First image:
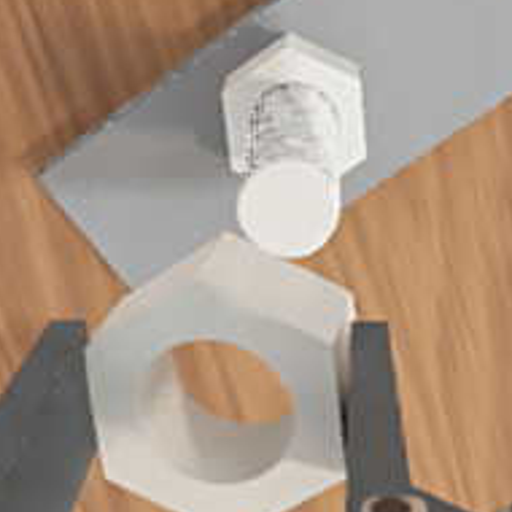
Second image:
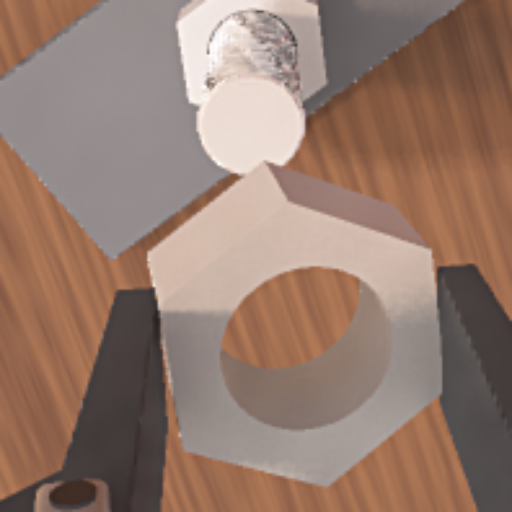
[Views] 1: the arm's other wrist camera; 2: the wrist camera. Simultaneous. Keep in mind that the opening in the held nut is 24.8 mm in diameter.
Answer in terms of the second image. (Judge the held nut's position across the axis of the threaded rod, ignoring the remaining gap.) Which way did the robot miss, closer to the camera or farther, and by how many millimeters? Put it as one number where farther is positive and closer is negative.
+3.4 mm
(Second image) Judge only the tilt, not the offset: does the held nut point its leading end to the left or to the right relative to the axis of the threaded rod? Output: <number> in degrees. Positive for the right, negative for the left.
-9
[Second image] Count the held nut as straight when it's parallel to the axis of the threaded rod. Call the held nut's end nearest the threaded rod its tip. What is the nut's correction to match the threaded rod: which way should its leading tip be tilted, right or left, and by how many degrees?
Right, 9 degrees
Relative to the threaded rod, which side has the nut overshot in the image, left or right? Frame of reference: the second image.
Right
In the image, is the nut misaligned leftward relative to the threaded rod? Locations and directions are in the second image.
No
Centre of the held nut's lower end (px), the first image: [243, 357]
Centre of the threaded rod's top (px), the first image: [287, 210]
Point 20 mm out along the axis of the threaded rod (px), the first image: [285, 240]
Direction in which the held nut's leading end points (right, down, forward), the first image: [0.16, -0.41, 0.90]
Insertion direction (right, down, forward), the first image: [0.00, -0.42, 0.91]
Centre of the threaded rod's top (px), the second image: [251, 126]
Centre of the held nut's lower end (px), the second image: [282, 294]
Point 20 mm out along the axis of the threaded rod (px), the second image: [251, 152]
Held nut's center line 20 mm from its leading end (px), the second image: [308, 348]
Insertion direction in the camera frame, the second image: [-0.12, -0.25, 0.96]
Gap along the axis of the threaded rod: 86.5 mm
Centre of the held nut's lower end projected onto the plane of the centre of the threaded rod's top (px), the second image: [275, 140]
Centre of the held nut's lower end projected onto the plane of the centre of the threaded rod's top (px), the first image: [265, 196]
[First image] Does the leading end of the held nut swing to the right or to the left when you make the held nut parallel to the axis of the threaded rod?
Left
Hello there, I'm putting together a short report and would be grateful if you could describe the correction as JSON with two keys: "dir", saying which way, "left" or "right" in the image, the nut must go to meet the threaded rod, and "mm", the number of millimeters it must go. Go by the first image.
{"dir": "right", "mm": 5.4}
